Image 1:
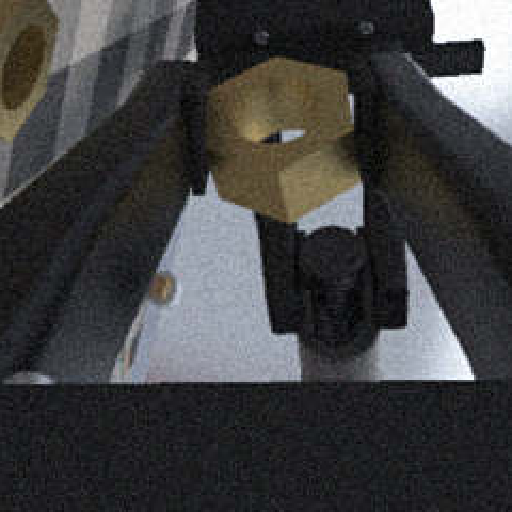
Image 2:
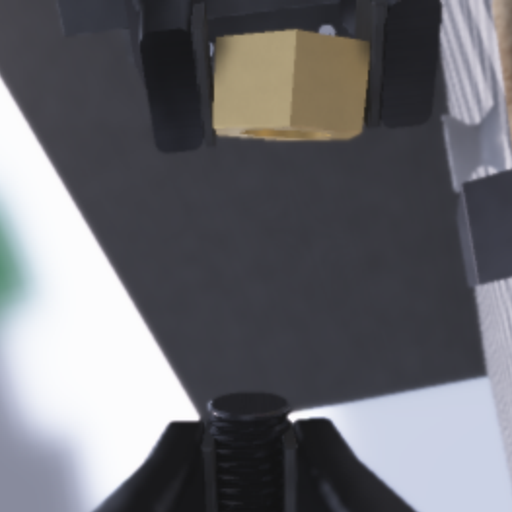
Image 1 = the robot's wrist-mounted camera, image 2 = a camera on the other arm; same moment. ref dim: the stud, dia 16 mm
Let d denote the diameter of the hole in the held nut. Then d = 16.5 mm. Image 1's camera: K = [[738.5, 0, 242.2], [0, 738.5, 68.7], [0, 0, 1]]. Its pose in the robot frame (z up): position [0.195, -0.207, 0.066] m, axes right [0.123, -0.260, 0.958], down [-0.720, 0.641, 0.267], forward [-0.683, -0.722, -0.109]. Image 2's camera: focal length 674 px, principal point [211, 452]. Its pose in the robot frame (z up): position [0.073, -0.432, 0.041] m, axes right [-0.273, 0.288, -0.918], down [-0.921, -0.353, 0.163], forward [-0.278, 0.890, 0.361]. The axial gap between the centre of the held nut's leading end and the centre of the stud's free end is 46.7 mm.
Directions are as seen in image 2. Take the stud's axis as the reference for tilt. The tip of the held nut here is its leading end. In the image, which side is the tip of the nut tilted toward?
Left
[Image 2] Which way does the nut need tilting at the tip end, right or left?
Right
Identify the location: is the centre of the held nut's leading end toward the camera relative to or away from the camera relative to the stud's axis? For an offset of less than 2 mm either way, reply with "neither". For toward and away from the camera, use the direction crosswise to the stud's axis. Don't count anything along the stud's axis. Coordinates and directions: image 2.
Away
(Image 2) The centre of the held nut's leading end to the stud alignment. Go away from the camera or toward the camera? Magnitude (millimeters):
14 mm toward
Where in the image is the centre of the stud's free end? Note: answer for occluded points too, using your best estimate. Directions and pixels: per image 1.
[332, 249]
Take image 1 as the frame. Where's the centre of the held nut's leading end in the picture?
[288, 161]
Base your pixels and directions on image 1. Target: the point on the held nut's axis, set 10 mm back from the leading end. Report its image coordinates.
[279, 123]
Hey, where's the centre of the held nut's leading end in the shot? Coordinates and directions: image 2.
[284, 134]
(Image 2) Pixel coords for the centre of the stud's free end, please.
[248, 402]
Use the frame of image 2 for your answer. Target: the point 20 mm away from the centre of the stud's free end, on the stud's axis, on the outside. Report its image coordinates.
[247, 294]
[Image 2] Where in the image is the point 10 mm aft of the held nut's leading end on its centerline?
[288, 71]
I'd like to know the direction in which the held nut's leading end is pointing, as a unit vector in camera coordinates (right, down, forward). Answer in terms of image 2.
[-0.04, 0.93, 0.36]
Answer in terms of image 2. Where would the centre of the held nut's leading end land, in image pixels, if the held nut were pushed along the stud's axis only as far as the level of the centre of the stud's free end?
[284, 382]
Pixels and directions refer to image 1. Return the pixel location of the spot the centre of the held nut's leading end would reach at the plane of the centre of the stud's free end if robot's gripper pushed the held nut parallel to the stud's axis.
[304, 302]
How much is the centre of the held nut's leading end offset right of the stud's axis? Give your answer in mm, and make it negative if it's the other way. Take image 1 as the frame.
-8
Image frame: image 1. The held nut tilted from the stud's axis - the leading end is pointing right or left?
Right
